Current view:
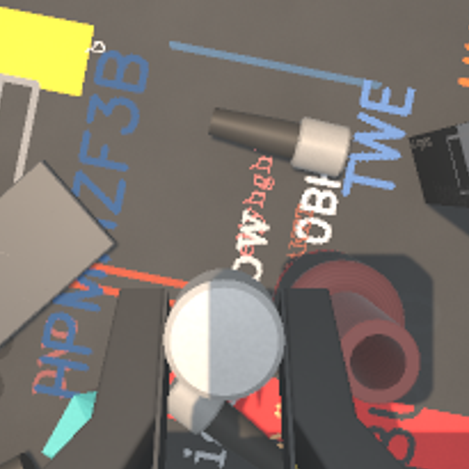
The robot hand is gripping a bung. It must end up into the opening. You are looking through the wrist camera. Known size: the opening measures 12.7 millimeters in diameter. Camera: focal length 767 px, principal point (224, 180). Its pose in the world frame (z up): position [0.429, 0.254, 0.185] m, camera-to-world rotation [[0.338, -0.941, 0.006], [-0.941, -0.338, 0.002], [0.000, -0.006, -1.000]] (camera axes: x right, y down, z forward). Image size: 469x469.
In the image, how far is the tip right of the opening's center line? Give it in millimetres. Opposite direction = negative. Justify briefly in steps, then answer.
Tip at (224, 295), opening at (378, 362)
Gap along the axis ≈ 19.2 mm
Pushed straight in, it lands at (224, 283)
Its miss has a component of 154.0 px left
Scale that way ≈ 4.43 px/mm
Offset = 154.0 / 4.43 = 34.8 mm
=> -34.8

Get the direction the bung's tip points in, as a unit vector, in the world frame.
[0.00, 0.00, -1.00]

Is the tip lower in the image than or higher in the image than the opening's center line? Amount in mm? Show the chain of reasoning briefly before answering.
Tip at (224, 295), opening at (378, 362)
Gap along the axis ≈ 19.2 mm
Pushed straight in, it lands at (224, 283)
Its miss has a component of 79.1 px up in the image
Scale that way ≈ 4.43 px/mm
Offset = 79.1 / 4.43 = 17.9 mm
=> higher, 17.9 mm

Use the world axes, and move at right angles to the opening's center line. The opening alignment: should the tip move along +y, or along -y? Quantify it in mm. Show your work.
Move right ≈ 34.8 mm, along [0.34, -0.94, 0.00]
Move down in the image ≈ 17.9 mm, along [-0.94, -0.34, 0.00]
y: 34.8 × -0.94 + 17.9 × -0.34 = -38.8 mm
=> -y, 38.8 mm

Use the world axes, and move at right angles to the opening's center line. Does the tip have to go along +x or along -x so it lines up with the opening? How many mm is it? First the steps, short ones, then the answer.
Move right ≈ 34.8 mm, along [0.34, -0.94, 0.00]
Move down in the image ≈ 17.9 mm, along [-0.94, -0.34, 0.00]
x: 34.8 × 0.34 + 17.9 × -0.94 = -5.0 mm
=> -x, 5.0 mm

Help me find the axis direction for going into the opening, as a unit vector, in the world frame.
[0.00, 0.00, -1.00]

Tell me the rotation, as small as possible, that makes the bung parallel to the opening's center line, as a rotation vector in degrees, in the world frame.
[0, 0, 0]

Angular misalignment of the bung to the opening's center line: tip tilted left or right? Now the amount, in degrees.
0°
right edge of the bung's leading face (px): (247, 295)
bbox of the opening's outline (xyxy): [350, 334, 406, 390]
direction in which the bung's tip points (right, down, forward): [0.00, 0.01, 1.00]
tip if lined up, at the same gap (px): (397, 384)
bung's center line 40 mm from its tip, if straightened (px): (224, 333)
